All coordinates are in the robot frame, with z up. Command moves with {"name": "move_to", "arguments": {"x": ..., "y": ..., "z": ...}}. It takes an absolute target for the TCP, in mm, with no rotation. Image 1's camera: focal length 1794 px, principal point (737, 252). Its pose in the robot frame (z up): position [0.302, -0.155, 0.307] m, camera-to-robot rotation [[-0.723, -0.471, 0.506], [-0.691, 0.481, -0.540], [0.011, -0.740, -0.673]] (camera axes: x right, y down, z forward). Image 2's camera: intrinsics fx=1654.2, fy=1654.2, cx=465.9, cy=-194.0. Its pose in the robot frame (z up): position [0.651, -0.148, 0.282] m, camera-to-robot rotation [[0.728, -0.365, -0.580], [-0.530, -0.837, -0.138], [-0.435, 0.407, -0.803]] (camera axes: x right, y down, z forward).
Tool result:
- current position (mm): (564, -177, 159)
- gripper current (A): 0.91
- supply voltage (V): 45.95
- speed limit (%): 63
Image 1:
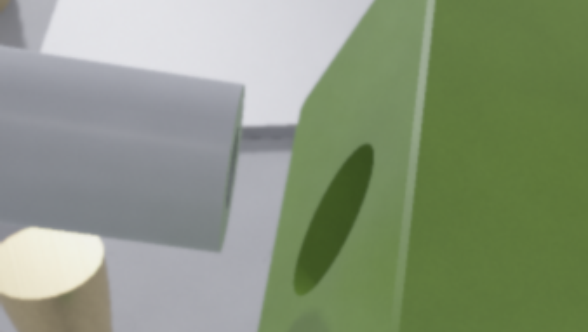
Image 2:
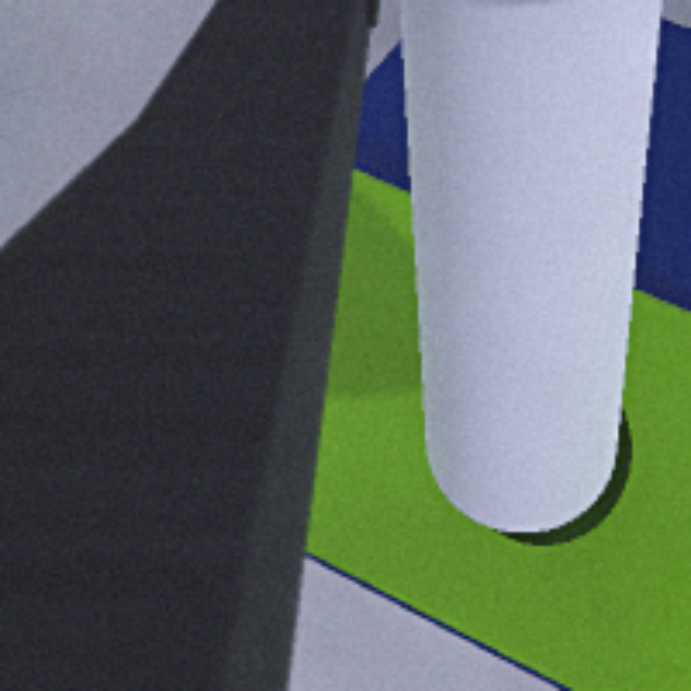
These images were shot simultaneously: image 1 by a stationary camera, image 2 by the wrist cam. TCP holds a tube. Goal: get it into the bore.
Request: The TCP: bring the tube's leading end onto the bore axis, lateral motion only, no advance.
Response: {"name": "move_to", "arguments": {"x": 565, "y": -177, "z": 158}}
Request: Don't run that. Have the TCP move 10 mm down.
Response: {"name": "move_to", "arguments": {"x": 564, "y": -177, "z": 149}}
